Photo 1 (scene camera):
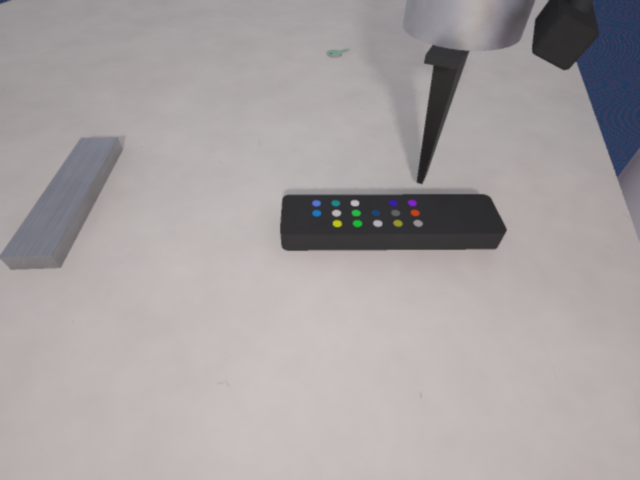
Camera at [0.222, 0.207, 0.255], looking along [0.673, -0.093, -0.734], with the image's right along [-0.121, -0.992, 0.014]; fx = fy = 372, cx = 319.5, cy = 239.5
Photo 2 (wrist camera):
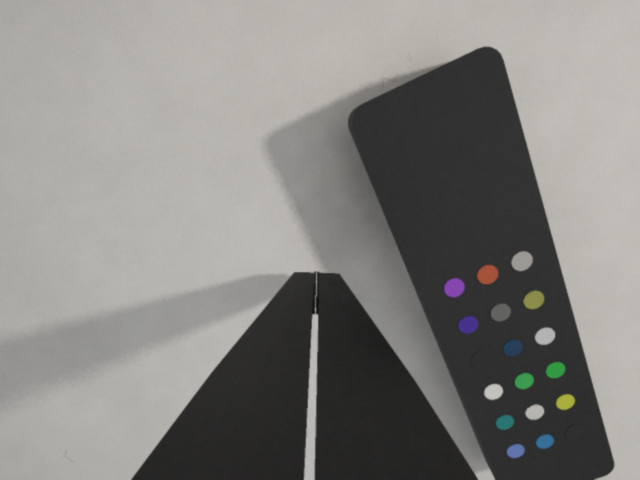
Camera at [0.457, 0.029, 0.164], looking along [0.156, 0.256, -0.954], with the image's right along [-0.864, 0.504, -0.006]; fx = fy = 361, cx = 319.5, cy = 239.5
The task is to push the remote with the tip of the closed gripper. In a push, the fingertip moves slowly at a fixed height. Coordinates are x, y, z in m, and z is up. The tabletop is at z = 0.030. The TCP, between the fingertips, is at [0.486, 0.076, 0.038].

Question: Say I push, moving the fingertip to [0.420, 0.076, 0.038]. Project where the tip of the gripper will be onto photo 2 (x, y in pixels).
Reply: [481, 191]

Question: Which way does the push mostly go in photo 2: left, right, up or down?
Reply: right

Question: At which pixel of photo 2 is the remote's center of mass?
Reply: [491, 308]

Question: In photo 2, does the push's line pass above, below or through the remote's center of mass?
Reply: Above it

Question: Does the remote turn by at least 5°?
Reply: Yes

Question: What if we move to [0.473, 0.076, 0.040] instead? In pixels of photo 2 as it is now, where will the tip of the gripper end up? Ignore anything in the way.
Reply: [347, 263]

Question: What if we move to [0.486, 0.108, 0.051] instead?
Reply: [361, 362]

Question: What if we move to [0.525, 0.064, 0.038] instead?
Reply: [215, 300]

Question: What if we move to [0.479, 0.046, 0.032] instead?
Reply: [294, 198]
